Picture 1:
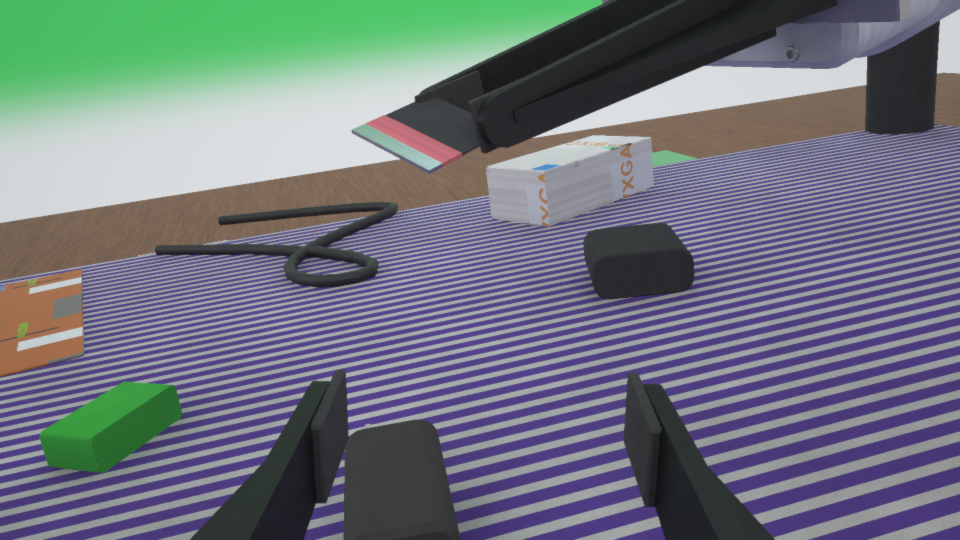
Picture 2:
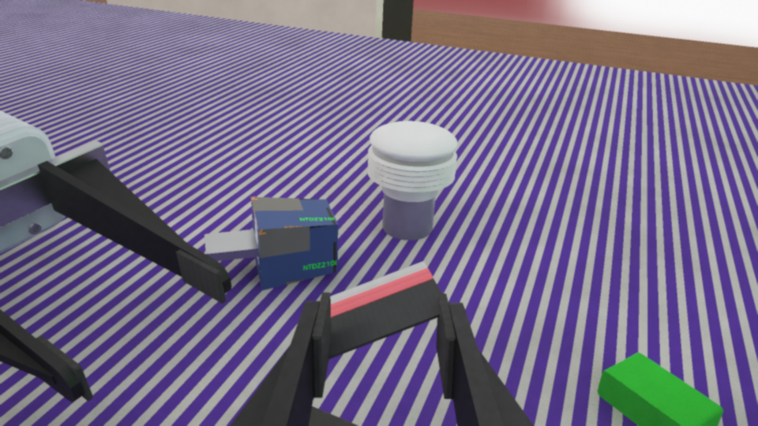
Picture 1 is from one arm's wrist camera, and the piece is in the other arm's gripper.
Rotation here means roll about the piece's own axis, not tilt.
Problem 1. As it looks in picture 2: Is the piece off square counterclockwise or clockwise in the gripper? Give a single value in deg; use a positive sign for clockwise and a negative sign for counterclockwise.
-19
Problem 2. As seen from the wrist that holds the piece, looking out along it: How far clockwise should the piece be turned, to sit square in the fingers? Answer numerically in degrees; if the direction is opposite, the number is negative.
+19
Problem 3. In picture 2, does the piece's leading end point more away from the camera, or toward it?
Away
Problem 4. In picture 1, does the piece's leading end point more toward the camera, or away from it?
Toward
